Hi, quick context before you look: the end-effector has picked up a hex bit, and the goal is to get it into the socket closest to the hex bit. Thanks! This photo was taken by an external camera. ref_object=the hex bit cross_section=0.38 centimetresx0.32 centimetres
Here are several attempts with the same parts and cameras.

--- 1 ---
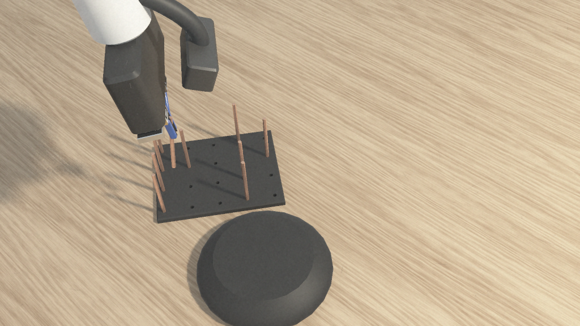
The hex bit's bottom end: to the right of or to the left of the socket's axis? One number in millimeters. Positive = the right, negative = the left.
-7.6
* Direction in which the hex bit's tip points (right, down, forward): [-0.08, 0.71, 0.70]
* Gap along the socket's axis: 66.2 mm

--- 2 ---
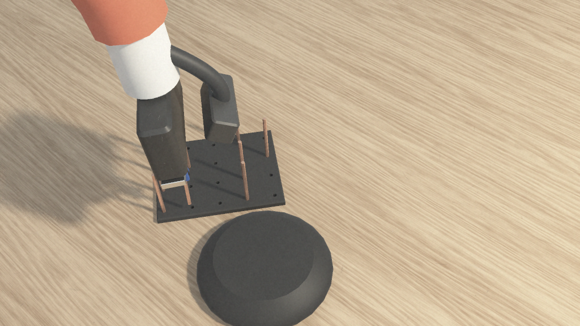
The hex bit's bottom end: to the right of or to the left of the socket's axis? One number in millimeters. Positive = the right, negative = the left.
-1.6
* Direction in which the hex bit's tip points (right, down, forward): [0.00, 0.67, 0.74]
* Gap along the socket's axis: 10.6 mm

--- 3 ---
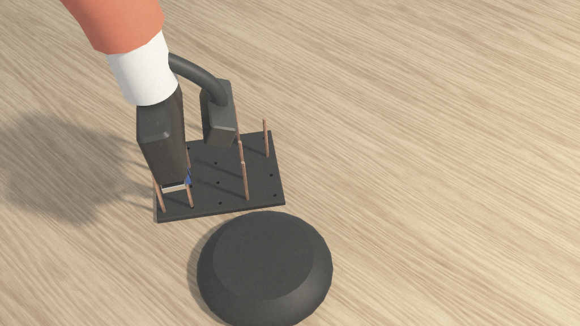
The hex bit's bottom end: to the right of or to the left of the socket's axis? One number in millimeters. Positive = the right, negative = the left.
0.0
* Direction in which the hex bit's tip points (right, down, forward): [0.03, 0.66, 0.75]
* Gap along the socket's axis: 1.2 mm

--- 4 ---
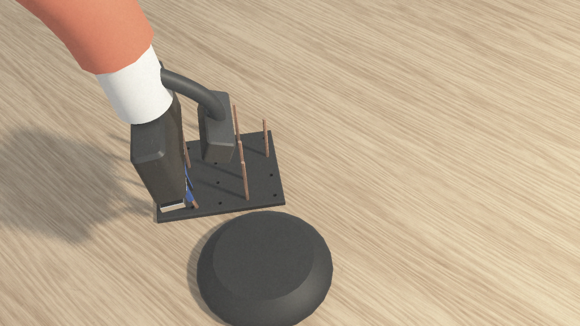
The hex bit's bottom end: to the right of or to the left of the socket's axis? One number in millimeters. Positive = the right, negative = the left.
+4.8
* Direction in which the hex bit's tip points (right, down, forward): [0.07, 0.39, 0.92]
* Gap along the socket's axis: 5.4 mm

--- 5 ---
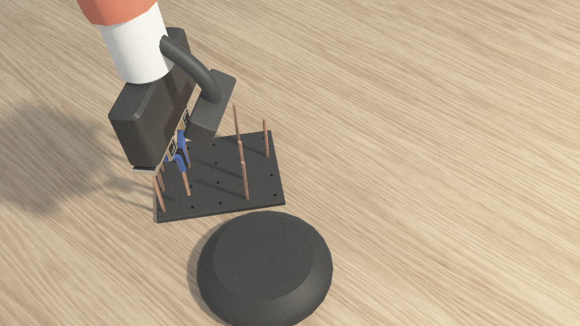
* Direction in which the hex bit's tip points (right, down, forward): [0.03, 0.67, 0.74]
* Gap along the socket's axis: 20.2 mm

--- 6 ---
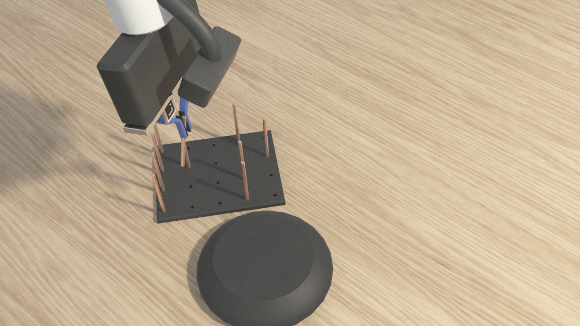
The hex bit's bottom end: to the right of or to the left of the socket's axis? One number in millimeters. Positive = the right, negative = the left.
+0.5
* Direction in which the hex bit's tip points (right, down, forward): [-0.15, 0.70, 0.70]
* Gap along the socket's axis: 65.0 mm

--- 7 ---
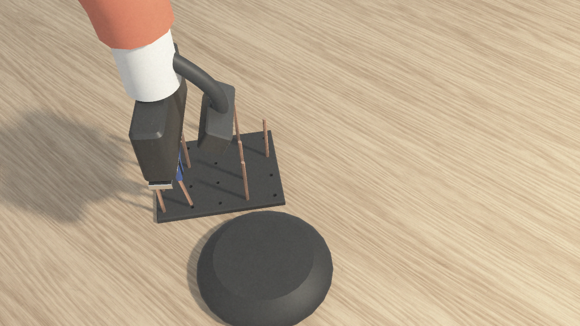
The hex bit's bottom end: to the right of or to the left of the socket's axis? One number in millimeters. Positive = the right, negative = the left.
+0.2
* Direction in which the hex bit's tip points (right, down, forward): [0.21, 0.69, 0.69]
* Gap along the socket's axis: 4.4 mm
